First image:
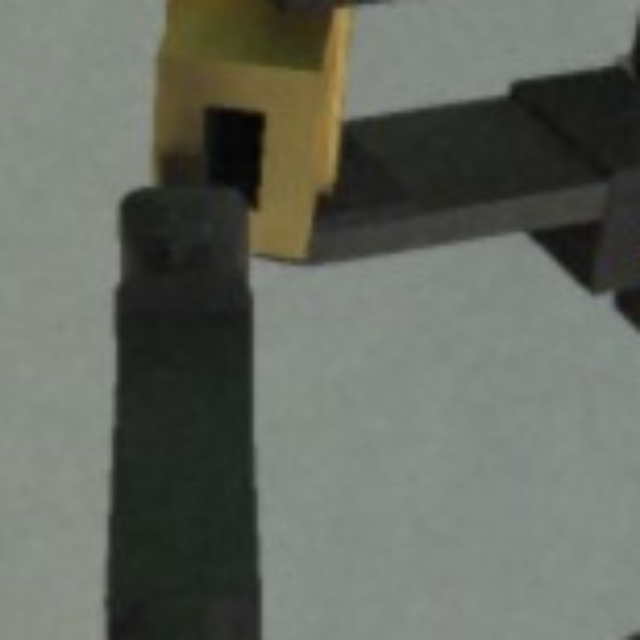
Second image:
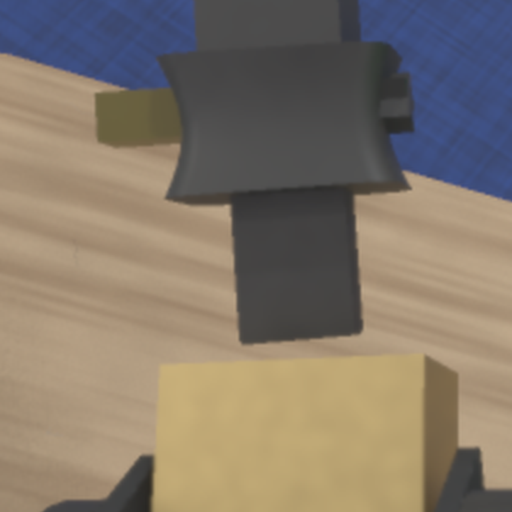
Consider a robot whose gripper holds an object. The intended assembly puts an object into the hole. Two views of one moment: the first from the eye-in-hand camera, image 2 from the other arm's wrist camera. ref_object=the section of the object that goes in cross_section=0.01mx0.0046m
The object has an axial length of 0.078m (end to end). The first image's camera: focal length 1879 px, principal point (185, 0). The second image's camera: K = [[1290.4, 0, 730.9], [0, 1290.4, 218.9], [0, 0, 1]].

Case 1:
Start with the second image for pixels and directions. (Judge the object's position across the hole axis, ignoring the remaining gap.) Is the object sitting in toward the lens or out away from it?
out
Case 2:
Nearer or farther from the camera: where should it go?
nearer
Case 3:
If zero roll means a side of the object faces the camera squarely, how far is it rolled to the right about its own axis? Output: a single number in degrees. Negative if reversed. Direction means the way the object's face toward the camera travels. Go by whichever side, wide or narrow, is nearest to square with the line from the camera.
-12
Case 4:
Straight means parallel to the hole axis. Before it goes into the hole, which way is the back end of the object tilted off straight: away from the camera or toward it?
The back end is tilted 8° toward the camera.
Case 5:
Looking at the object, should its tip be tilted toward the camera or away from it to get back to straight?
toward
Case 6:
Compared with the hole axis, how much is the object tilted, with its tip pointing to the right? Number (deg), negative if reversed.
5
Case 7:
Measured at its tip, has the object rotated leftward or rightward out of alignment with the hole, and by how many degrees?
Rightward, 5°
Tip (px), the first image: (185, 194)
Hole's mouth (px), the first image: (232, 158)
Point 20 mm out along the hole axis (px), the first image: (200, 273)
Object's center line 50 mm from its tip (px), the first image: (185, 585)
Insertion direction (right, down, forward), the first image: [0.16, -0.43, 0.89]
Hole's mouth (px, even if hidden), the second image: (320, 369)
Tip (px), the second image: (303, 339)
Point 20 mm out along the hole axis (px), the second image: (325, 148)
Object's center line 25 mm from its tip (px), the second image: (284, 66)
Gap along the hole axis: 3.2 mm
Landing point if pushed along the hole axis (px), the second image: (302, 375)
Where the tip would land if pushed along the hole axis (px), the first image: (190, 177)
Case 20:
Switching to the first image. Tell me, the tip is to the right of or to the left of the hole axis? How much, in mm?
Left, 3.4 mm
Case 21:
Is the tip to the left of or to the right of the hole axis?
Left
